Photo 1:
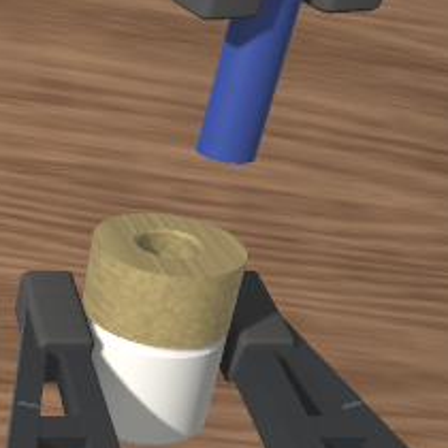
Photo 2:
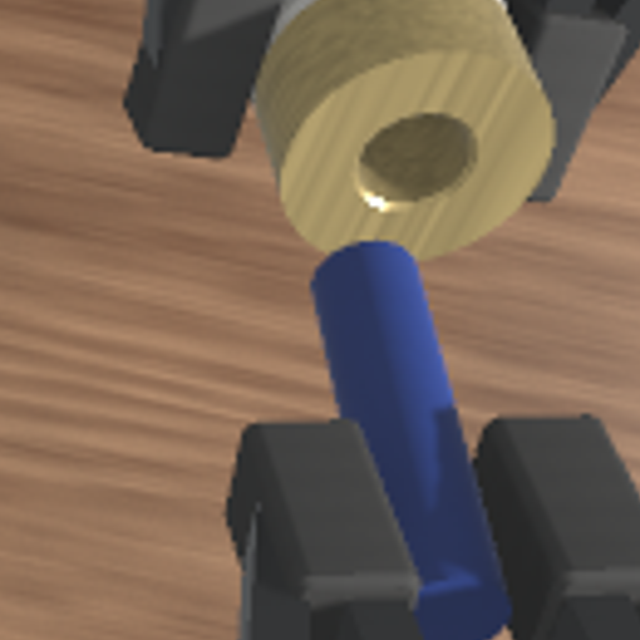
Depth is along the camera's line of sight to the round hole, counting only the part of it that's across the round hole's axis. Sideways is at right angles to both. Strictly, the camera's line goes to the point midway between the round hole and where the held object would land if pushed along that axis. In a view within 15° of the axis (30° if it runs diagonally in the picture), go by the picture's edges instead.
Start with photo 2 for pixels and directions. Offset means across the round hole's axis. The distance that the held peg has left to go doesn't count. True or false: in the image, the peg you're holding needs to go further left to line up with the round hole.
False
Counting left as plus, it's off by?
5 mm
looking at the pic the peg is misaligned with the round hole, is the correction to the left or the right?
to the right
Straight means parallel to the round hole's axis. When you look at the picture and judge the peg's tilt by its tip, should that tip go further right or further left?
The tip should go further left.
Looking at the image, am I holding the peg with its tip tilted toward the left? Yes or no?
No
